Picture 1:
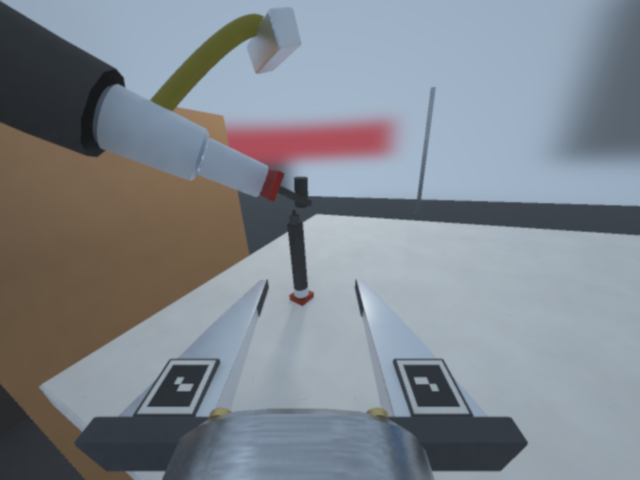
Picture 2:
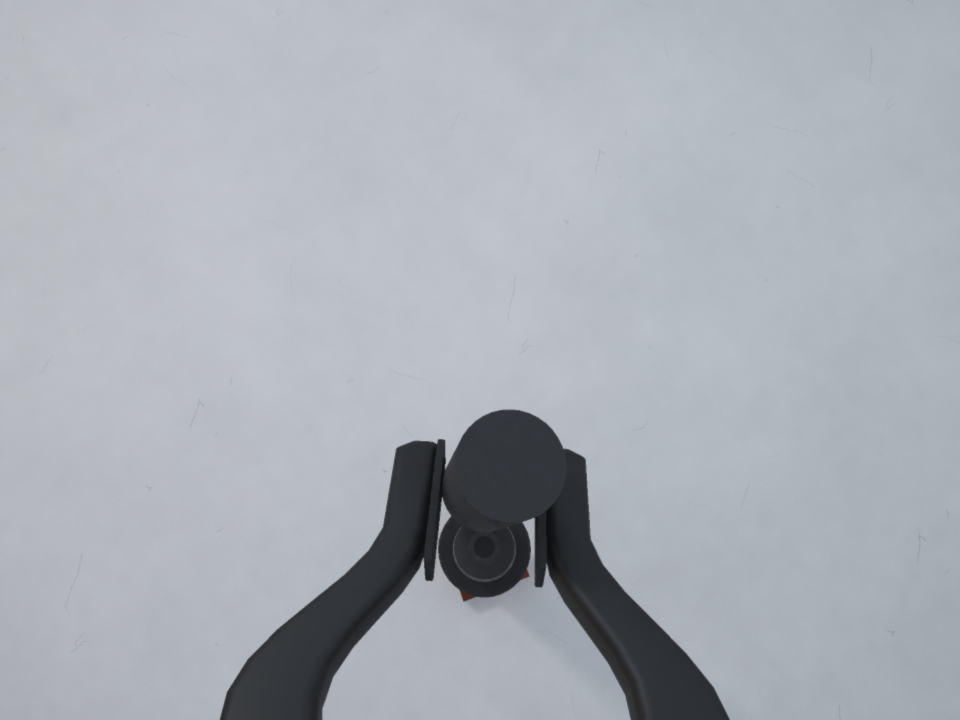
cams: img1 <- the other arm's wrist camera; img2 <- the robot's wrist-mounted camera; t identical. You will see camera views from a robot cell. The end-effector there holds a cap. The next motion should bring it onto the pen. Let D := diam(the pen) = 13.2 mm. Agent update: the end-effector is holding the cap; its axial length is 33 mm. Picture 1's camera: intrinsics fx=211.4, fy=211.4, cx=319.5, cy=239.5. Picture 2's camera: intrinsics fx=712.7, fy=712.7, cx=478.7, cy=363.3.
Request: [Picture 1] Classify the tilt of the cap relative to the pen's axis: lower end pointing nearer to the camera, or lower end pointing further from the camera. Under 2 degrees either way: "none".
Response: Further

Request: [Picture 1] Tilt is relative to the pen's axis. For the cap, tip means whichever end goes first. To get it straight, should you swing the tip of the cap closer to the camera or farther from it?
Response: closer

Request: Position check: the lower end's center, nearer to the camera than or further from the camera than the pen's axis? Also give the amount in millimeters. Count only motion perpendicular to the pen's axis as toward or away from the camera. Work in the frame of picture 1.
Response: 4.6 mm further

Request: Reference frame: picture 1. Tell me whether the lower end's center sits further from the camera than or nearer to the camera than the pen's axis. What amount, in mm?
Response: 4.6 mm further

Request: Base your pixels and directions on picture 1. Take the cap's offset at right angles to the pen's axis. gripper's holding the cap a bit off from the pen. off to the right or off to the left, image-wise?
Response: to the right

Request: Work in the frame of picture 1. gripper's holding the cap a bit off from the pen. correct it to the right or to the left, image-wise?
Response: to the left

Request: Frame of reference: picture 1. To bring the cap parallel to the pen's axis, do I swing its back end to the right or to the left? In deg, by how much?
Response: 3 degrees left
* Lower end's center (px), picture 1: (301, 205)
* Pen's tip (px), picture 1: (293, 210)
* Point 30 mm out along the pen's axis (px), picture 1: (291, 184)
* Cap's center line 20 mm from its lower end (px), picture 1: (301, 189)
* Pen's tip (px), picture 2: (484, 546)
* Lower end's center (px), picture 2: (484, 487)
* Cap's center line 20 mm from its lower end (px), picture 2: (498, 475)
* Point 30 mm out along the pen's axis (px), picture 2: (484, 542)
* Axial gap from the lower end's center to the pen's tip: 3.9 mm
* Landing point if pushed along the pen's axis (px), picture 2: (484, 489)
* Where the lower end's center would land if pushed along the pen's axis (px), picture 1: (301, 209)
